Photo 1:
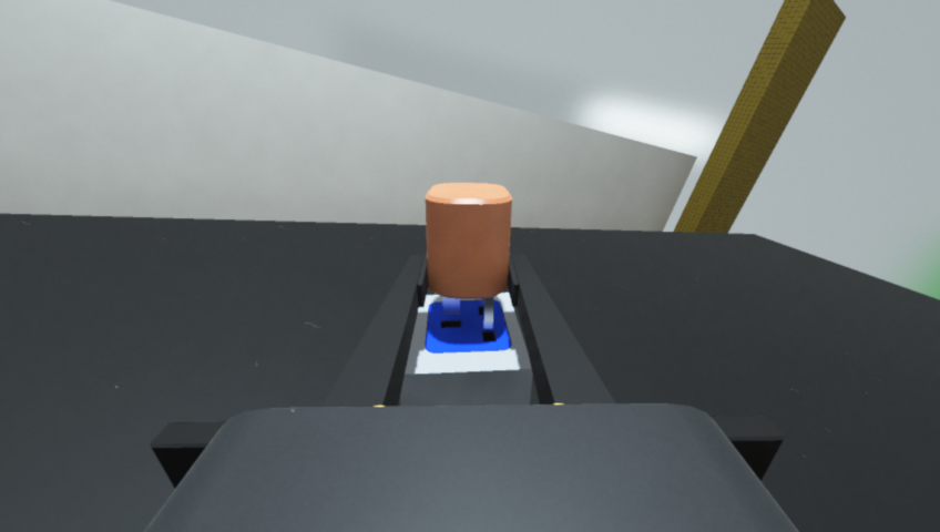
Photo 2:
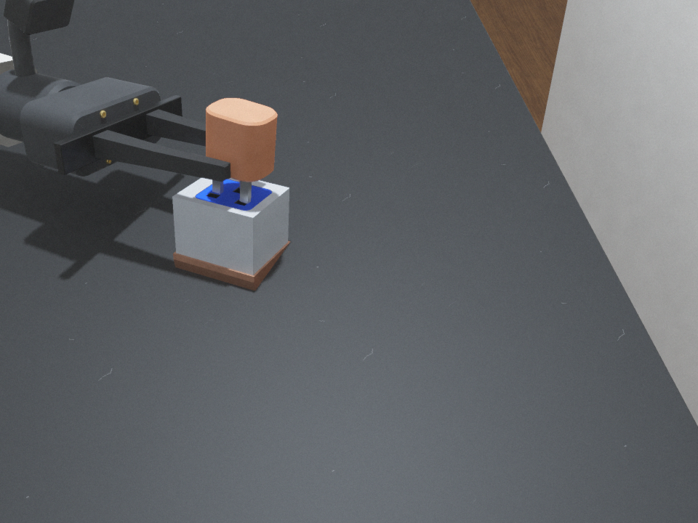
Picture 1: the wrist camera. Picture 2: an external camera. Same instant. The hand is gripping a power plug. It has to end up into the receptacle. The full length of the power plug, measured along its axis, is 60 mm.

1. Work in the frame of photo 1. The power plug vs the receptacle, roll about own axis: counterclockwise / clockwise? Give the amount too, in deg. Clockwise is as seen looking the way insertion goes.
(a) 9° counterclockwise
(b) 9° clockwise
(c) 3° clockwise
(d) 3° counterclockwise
c

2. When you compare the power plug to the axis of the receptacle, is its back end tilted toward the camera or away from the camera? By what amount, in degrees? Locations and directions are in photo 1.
3° away

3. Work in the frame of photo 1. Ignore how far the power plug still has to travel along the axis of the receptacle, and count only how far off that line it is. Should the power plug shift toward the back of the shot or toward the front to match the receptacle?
Toward the front

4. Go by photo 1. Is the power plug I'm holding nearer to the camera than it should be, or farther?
It's farther than it should be.
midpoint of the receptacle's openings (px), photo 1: (466, 323)
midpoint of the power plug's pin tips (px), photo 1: (467, 313)
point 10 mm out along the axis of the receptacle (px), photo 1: (466, 305)
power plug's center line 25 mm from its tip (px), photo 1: (467, 266)
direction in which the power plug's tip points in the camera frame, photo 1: [-0.01, 0.93, 0.37]
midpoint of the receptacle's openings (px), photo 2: (234, 193)
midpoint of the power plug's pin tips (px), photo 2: (239, 191)
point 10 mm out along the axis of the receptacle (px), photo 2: (234, 180)
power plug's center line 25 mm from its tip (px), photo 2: (240, 158)
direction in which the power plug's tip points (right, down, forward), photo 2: [-0.12, 0.83, 0.54]
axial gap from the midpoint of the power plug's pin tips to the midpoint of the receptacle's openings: 3 mm
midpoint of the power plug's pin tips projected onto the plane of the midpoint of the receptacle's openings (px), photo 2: (239, 195)
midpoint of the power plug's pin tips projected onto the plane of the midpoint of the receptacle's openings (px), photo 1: (467, 318)
